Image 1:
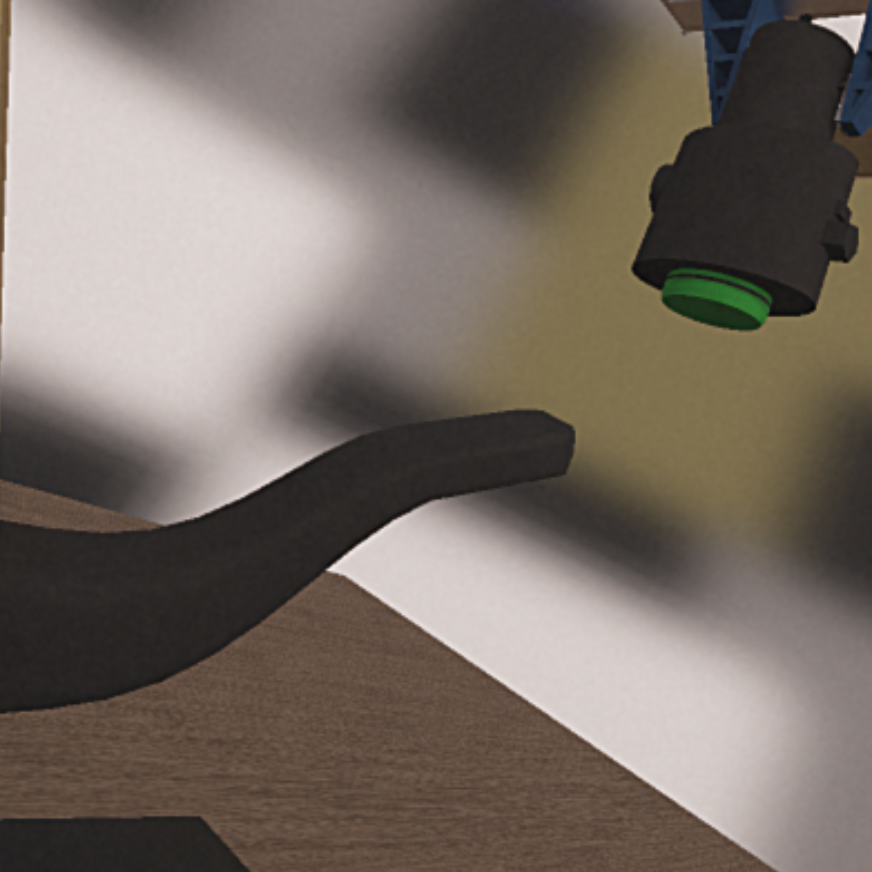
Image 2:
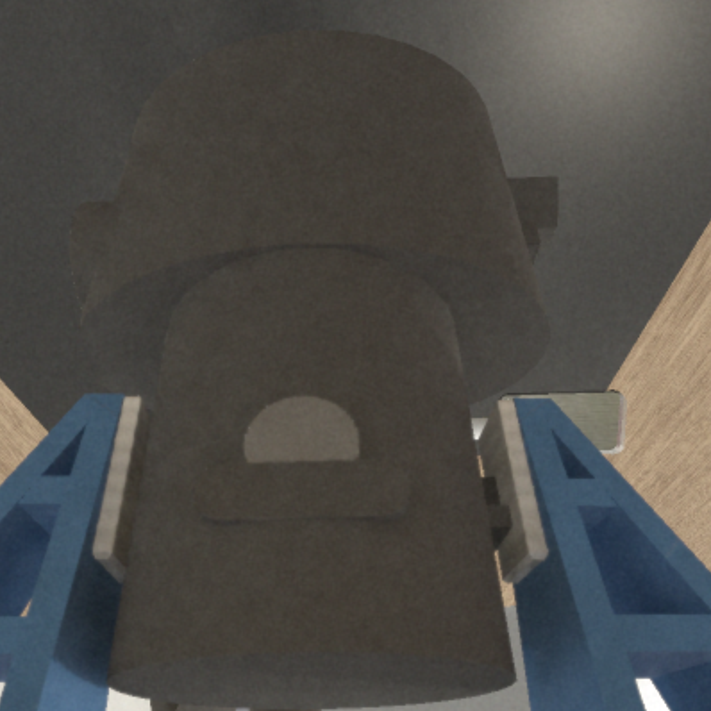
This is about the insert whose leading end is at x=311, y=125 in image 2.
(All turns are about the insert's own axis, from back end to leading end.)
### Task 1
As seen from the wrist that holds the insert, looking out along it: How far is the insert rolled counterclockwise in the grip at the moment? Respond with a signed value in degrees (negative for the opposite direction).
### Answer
3.7
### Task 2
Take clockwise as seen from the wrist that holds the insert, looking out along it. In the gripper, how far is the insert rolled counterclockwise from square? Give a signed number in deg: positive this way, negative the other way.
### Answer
3.7
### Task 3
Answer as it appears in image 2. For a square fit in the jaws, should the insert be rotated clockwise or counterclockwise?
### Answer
clockwise
